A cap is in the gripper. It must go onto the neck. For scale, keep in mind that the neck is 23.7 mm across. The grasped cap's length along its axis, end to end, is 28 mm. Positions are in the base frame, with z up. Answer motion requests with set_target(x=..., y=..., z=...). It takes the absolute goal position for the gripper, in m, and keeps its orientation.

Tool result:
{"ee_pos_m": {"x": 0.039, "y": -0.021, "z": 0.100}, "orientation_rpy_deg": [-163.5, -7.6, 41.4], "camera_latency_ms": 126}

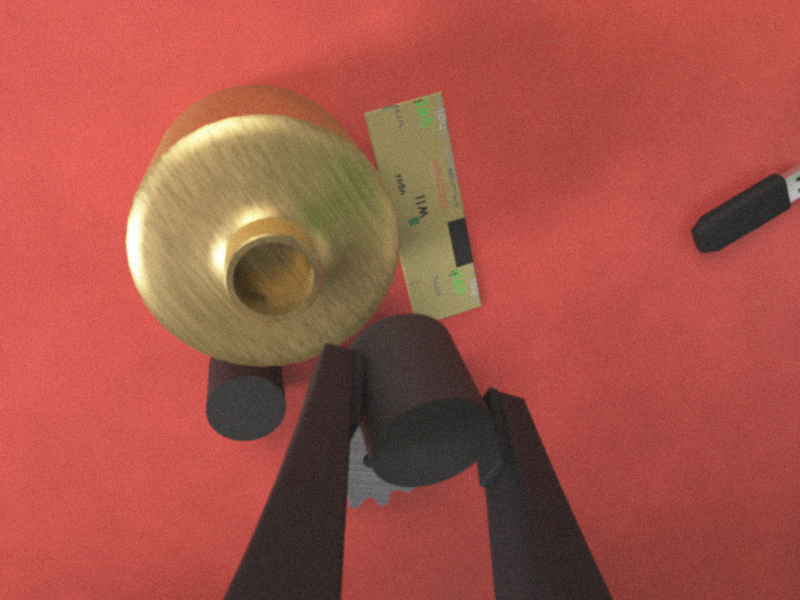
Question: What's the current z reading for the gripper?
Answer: 0.100 m
